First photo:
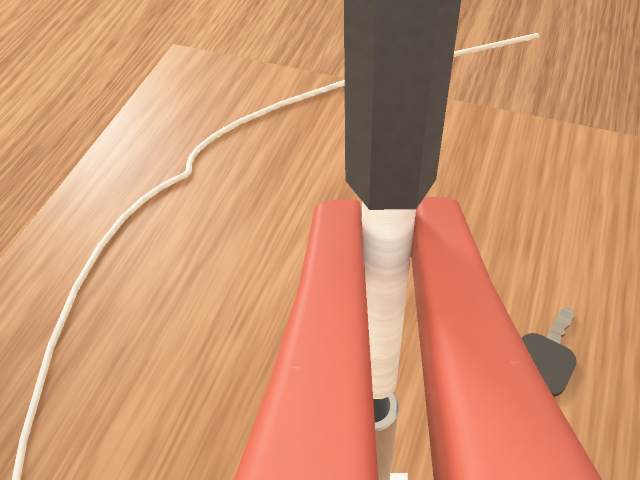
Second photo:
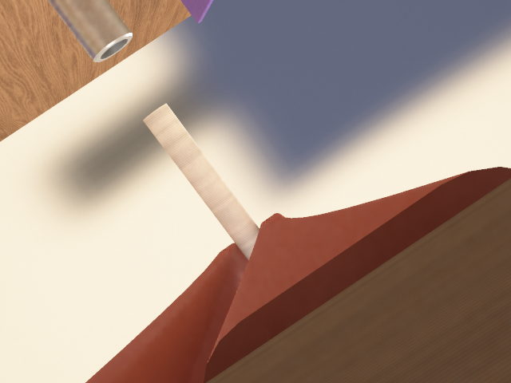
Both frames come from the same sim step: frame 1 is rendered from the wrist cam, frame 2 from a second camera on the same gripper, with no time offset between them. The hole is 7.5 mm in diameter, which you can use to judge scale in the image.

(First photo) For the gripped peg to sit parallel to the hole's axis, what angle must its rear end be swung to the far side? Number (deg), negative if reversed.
0
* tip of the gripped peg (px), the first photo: (377, 381)
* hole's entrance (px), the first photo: (370, 404)
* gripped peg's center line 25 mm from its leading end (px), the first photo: (382, 299)
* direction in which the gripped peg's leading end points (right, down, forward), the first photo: [0.03, 0.63, 0.78]
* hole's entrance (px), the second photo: (114, 49)
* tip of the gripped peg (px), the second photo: (154, 111)
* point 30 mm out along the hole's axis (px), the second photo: (195, 157)
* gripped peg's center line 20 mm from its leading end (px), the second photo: (208, 184)
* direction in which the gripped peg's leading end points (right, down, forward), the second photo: [-0.58, -0.80, -0.14]
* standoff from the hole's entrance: 16.6 mm
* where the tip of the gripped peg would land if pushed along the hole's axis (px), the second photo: (108, 49)
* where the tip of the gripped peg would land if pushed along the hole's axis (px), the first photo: (374, 422)
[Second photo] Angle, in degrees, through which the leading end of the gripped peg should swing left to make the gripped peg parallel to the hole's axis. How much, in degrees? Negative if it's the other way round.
0
